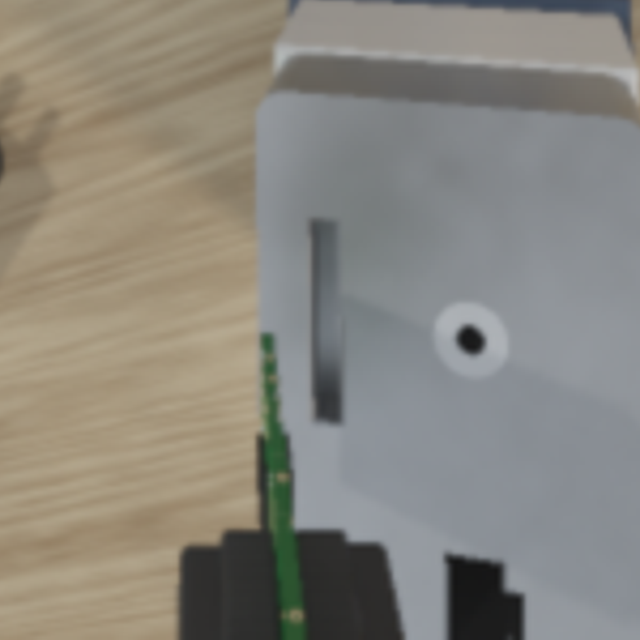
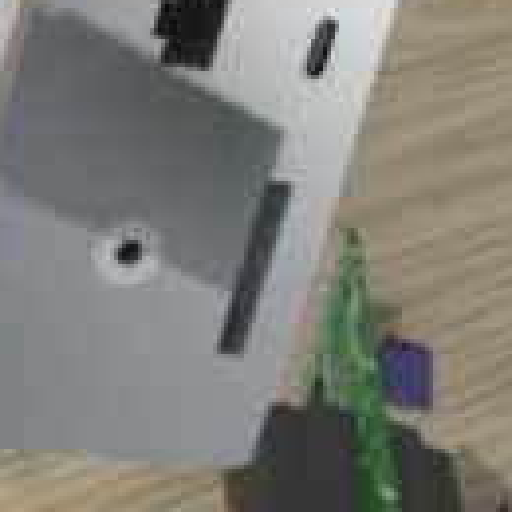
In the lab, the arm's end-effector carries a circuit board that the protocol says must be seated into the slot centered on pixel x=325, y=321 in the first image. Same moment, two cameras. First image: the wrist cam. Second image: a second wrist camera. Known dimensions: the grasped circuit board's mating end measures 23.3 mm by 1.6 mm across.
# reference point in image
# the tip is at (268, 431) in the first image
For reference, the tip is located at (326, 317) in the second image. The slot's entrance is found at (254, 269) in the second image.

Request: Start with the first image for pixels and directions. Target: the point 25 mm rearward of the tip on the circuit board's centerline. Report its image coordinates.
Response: (283, 609)

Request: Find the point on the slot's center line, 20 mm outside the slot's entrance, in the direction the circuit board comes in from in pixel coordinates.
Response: (301, 419)

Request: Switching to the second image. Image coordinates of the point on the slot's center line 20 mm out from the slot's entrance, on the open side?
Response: (289, 386)

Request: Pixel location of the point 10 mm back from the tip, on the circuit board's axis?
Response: (331, 375)

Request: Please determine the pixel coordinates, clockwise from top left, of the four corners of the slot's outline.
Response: (268, 181), (293, 185), (241, 357), (216, 354)

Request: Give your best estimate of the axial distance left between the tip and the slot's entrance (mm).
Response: 14.8 mm

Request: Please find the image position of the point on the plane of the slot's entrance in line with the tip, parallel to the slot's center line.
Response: (297, 238)

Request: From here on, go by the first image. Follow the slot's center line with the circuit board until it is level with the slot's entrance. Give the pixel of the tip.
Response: (289, 358)

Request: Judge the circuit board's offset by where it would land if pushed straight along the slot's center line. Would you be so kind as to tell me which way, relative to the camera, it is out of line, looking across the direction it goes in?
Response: Away from the camera

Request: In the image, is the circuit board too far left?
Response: Yes
